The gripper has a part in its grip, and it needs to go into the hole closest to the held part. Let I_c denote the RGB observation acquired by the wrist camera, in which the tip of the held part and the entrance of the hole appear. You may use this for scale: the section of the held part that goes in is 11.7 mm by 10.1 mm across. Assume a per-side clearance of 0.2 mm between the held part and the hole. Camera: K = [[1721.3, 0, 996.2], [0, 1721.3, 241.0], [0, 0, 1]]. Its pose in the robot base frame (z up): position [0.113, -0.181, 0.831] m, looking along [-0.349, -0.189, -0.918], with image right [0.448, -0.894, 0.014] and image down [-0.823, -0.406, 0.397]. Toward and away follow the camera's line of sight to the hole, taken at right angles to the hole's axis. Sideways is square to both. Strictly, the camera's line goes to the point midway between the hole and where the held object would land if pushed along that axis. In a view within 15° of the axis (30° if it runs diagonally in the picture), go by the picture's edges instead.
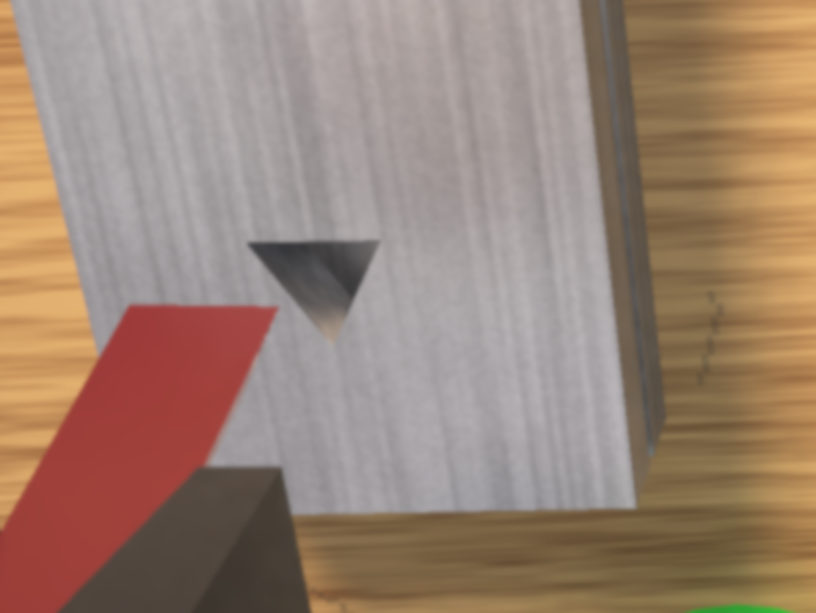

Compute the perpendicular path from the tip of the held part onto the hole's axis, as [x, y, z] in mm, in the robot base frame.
[-4.0, -2.0, 0.0]
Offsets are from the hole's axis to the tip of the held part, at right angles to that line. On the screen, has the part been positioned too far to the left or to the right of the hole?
It has been positioned too far to the left.
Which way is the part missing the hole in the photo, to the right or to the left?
It's missing it to the left.
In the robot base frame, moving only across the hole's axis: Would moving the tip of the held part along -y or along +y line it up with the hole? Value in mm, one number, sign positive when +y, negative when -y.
-2.0
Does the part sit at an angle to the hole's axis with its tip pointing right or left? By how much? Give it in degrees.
11.3° left
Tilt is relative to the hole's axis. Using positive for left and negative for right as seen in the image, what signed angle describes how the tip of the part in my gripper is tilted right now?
11.3°
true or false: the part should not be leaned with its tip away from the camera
false
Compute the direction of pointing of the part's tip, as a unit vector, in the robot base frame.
[0.30, 0.11, -0.95]
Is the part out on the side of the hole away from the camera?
No
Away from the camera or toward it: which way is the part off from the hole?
toward
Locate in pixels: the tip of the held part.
(217, 336)
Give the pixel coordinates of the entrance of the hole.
(319, 277)
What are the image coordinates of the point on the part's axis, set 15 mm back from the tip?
(143, 484)
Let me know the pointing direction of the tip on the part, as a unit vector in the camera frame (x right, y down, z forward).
[0.02, -0.67, 0.74]
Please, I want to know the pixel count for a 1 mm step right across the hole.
11.5
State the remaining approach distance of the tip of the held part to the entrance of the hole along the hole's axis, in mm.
20.9 mm
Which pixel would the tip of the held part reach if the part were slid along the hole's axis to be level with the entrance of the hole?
(311, 231)
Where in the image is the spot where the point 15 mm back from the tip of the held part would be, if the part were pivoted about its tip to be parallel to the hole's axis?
(131, 432)
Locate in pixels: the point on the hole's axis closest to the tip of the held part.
(228, 386)
